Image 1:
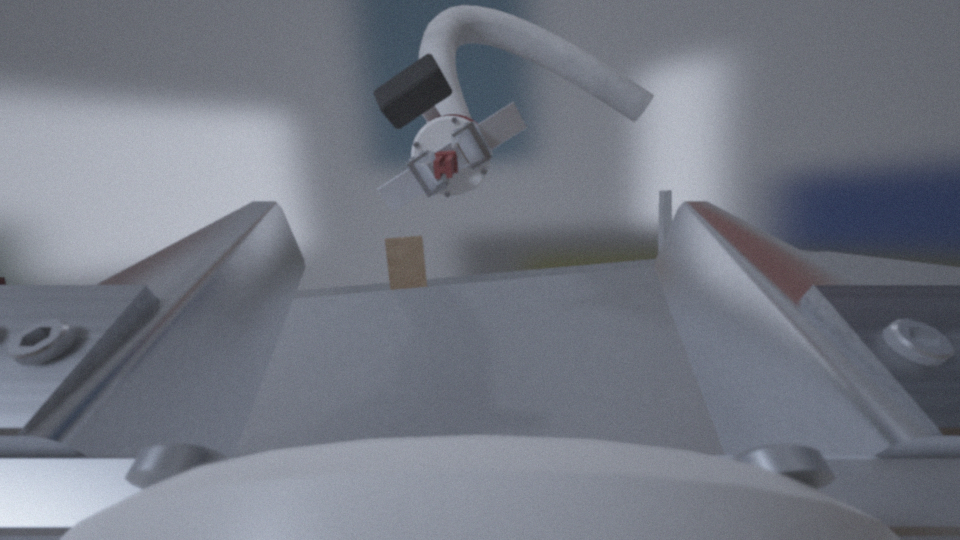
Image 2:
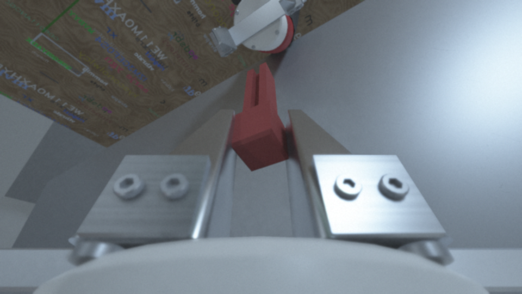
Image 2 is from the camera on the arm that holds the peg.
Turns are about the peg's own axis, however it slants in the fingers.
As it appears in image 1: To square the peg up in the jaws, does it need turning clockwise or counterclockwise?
counterclockwise

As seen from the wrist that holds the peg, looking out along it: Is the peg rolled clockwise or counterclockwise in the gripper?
counterclockwise

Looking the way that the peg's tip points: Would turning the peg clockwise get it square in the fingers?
yes
